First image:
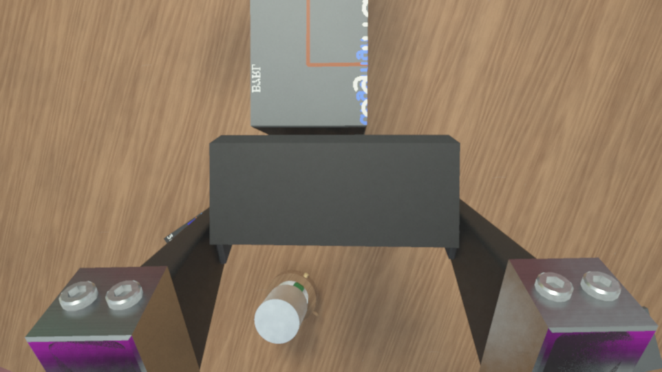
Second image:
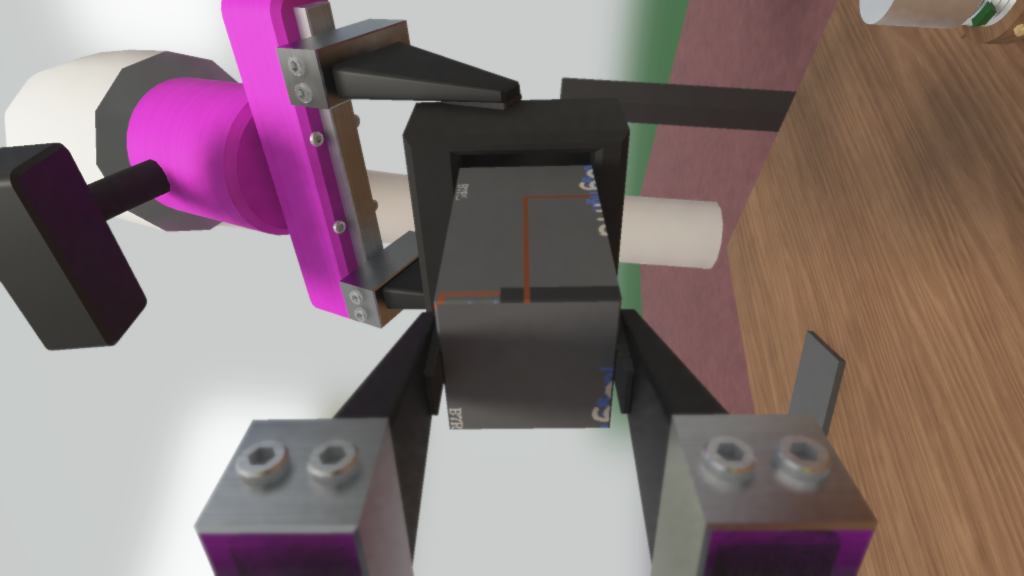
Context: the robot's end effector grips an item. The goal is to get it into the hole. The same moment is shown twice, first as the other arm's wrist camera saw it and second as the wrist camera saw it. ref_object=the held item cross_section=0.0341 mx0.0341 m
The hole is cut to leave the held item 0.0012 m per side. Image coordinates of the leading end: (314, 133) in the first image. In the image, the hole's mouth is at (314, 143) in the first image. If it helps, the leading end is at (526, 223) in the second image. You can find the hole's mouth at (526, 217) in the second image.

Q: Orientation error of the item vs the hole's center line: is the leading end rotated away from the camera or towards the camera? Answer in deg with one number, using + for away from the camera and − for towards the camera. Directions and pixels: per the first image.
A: 0
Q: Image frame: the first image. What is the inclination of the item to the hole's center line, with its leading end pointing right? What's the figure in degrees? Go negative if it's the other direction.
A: 0
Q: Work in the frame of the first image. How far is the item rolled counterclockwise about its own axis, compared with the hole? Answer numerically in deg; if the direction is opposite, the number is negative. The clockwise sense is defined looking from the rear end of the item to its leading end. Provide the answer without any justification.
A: 0
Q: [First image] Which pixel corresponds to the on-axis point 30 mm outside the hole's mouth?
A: (314, 53)
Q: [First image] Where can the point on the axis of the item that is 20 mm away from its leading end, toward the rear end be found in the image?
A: (314, 72)
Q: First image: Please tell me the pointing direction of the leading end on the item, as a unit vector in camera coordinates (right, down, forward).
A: [0.00, 1.00, 0.03]
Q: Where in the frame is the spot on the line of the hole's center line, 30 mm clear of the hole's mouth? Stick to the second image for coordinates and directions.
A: (528, 277)
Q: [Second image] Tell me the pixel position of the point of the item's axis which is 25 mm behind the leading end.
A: (527, 274)
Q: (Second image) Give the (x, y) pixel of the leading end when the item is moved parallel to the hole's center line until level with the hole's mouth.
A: (526, 217)
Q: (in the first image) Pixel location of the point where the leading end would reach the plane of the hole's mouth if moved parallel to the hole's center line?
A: (314, 143)
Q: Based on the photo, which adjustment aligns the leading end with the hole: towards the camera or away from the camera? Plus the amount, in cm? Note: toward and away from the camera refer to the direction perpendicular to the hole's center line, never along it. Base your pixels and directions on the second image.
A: 0.00 cm
